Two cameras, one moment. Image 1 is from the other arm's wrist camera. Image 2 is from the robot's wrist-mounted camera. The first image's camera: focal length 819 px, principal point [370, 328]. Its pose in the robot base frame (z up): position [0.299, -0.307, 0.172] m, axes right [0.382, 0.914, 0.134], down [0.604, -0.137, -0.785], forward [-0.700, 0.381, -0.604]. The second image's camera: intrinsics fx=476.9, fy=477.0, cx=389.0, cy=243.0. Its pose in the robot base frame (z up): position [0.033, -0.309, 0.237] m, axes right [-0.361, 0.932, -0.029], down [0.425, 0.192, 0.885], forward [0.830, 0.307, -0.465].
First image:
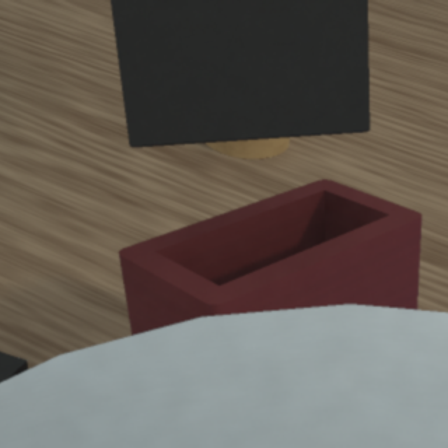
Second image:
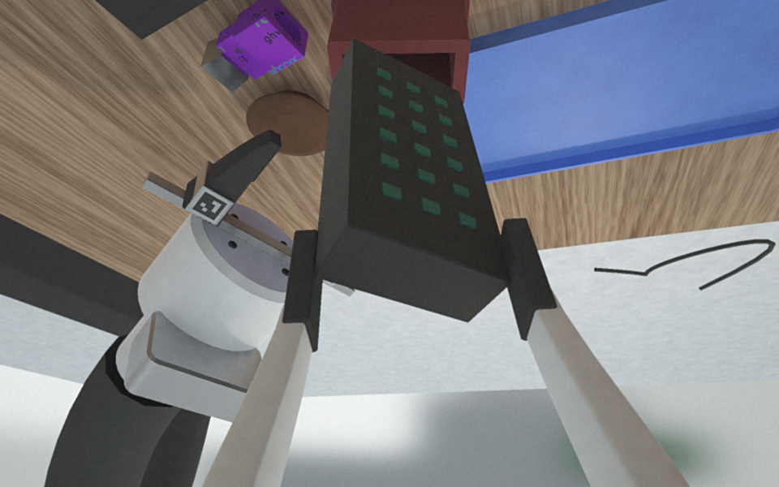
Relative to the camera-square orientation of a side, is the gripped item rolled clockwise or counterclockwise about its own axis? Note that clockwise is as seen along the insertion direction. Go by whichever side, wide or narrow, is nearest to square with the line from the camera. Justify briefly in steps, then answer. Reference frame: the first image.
Across its tip, its midline runs from [131, 139] to [354, 125]
Square to the camera, that would run from [131, 136] to [357, 127]
So it's rolled about 8° counterclockwise
Final answer: counterclockwise
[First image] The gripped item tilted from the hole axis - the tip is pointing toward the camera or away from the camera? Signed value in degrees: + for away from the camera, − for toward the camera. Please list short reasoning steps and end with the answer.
Tip at [246, 131]
20 mm back along its center line: [238, 21]
If it were straight, that would be at [239, 23]
The difference has a component of 3.0 px away from the camera
At about 1.06 px/mm, that's 3.0 / 1.06 = 2.8 mm
Its rear end leans asin(2.8 / 20) = 8° that way, so its tip points toward the camera
Final answer: -8
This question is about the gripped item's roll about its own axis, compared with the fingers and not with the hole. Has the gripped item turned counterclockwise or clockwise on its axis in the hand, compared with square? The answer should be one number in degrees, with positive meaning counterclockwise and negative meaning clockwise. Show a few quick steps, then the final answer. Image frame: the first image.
Across its tip, its midline runs from [131, 139] to [354, 125]
Square in the fingers, that would run from [149, 148] to [327, 118]
So it's rolled about 30° clockwise
Final answer: -30
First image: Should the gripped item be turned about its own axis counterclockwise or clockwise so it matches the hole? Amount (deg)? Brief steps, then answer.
Across its tip, its midline runs from [131, 139] to [354, 125]
Matched to the hole, that would run from [149, 148] to [327, 118]
So it's rolled about 30° clockwise
Final answer: counterclockwise, 30 degrees
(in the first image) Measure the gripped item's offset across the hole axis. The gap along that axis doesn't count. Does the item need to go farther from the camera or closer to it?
Closer to the camera, by 5.5 mm.
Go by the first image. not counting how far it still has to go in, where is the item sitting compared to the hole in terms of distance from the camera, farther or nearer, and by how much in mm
farther, 5.5 mm
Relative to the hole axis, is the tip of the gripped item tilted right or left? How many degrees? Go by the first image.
right, 1 degree
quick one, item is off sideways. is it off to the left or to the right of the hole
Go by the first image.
to the left
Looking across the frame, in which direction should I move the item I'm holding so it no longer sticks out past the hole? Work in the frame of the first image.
To the right.
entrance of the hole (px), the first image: [278, 232]
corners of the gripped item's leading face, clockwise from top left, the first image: [129, 131], [342, 118], [367, 132], [132, 148]
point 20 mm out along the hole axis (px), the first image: [273, 134]
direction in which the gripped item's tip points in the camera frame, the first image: [0.02, 0.92, 0.39]
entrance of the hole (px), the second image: [398, 75]
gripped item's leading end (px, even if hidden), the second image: [396, 87]
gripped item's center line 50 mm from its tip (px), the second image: [404, 168]
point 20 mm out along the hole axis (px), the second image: [397, 106]
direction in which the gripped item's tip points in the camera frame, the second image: [-0.04, -0.72, 0.70]
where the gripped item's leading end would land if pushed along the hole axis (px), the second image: [397, 59]
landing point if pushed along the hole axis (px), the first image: [252, 222]
